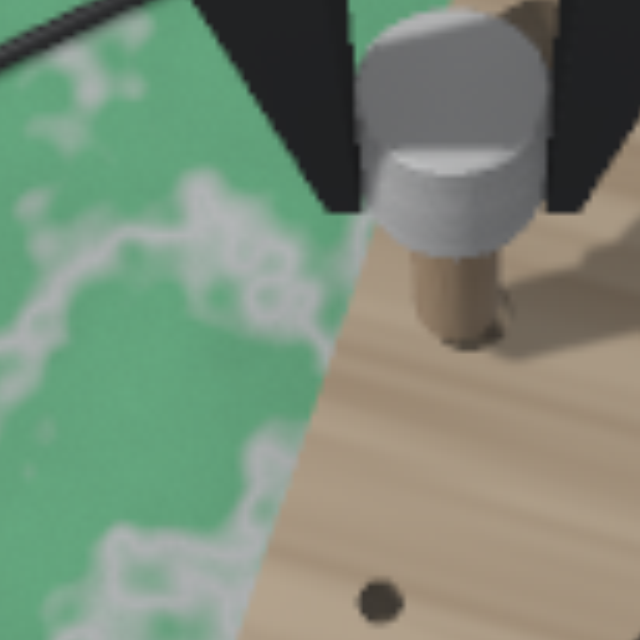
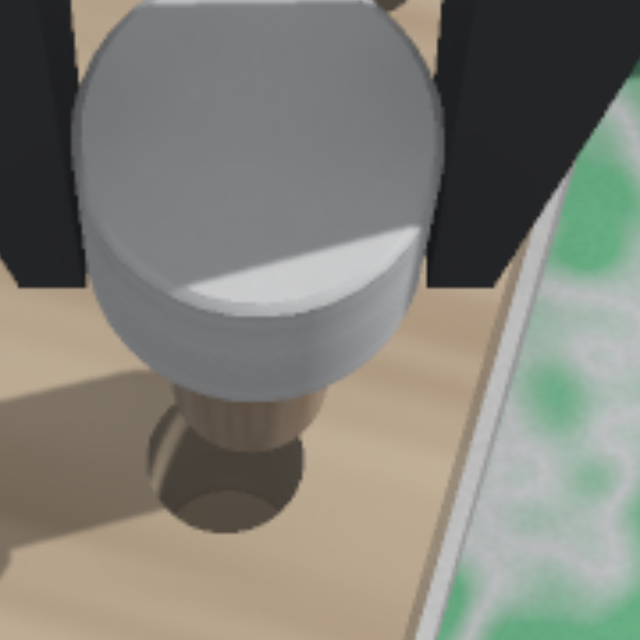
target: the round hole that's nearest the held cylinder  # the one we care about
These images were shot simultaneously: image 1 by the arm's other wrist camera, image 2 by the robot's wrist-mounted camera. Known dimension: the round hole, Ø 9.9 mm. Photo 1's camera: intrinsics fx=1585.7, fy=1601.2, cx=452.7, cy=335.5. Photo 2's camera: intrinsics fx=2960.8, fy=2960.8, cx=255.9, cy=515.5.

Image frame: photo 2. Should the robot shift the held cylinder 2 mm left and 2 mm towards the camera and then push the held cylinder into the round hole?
No. Swing the held cylinder's rear end 6° away from the camera, pivoting on its tip. Then make that move, and guide it straight in.
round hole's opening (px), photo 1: (469, 311)
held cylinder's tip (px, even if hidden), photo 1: (457, 307)
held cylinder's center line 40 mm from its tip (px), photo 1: (452, 101)
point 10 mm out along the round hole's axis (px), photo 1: (470, 278)
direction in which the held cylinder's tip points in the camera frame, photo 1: [0.01, 0.44, 0.90]
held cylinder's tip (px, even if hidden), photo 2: (249, 382)
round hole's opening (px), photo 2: (225, 459)
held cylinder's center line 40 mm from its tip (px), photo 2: (257, 151)
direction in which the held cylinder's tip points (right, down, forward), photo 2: [-0.01, 0.23, 0.97]
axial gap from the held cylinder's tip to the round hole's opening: 7 mm
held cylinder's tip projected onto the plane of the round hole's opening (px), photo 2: (249, 424)
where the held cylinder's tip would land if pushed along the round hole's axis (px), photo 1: (456, 330)

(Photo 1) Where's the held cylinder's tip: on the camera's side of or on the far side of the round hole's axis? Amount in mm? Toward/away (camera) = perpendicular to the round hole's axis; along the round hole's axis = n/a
camera's side, 2 mm
